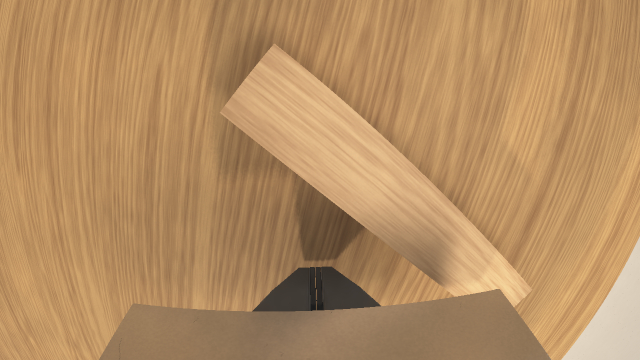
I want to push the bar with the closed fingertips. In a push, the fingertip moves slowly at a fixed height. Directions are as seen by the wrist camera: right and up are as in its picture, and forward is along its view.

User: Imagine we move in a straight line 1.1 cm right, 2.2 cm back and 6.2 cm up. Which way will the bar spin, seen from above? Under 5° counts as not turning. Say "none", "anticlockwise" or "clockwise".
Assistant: clockwise
